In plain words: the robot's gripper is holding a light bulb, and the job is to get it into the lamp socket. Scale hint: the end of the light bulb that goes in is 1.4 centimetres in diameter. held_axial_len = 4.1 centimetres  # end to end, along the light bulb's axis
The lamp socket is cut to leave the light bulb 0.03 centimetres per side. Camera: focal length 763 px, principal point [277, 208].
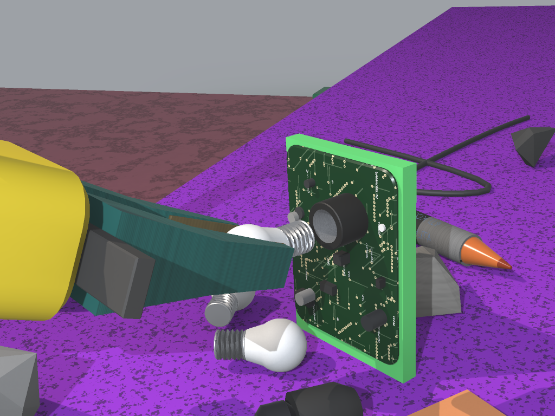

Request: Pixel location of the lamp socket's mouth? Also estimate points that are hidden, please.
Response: [324, 226]
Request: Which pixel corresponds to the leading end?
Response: [304, 235]
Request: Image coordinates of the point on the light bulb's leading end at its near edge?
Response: [313, 232]
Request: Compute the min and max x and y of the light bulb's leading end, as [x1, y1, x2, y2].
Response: [293, 220, 315, 251]
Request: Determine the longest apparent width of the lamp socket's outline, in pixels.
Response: 35 px
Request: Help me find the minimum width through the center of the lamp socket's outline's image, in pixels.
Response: 22 px
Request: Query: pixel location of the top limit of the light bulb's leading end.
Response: [298, 220]
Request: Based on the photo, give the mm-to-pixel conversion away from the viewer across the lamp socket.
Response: 1.5
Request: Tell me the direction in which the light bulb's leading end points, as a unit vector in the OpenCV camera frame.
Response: [0.77, -0.23, 0.60]
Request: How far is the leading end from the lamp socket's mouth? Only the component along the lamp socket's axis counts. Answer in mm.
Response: 7.8 mm
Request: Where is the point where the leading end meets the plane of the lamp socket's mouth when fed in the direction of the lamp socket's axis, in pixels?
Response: [318, 230]
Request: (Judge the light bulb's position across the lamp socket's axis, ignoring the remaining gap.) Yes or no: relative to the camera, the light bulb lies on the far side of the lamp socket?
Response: Yes
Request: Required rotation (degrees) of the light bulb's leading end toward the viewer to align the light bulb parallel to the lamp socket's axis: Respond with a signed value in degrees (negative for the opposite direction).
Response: 2
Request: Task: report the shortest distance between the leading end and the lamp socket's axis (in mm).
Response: 5.1 mm
